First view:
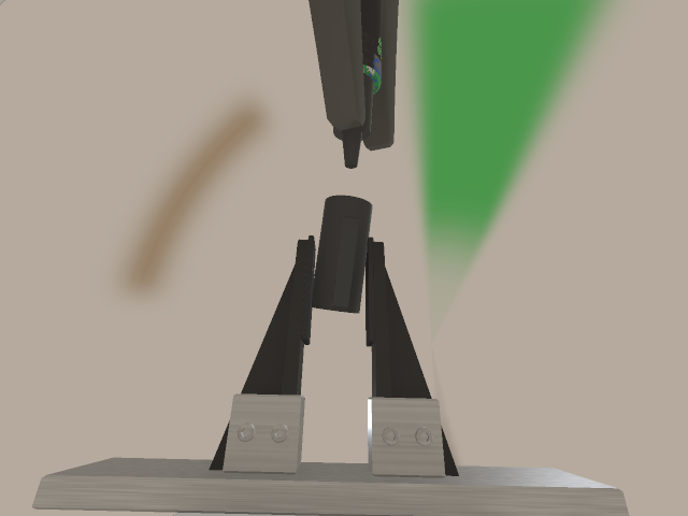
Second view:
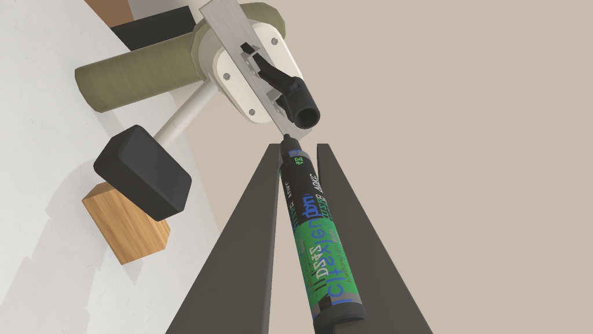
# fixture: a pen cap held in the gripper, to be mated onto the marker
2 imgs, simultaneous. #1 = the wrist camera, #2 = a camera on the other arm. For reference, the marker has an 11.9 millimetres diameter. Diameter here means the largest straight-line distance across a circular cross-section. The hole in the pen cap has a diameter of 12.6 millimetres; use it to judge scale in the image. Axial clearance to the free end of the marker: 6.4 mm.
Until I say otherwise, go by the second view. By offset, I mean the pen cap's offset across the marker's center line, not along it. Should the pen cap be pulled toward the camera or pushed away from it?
pushed

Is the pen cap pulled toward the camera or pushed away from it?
pulled

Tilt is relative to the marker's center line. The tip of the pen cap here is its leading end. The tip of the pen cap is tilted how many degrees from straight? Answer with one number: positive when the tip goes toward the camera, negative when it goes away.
-6°

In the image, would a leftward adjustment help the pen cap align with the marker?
Yes

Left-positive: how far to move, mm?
14.3 mm
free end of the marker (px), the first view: (351, 166)
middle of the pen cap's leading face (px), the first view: (348, 203)
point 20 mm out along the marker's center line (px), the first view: (349, 235)
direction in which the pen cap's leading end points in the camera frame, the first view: [0.13, -0.98, 0.12]
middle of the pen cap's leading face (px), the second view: (307, 118)
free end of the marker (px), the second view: (286, 136)
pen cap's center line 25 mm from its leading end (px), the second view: (297, 95)
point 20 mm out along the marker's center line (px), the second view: (281, 119)
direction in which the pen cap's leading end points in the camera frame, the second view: [0.23, 0.66, -0.71]
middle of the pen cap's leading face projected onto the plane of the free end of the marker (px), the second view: (309, 123)
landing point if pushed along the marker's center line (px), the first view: (349, 184)

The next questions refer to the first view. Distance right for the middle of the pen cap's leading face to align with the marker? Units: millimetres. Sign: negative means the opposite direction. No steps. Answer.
0.4
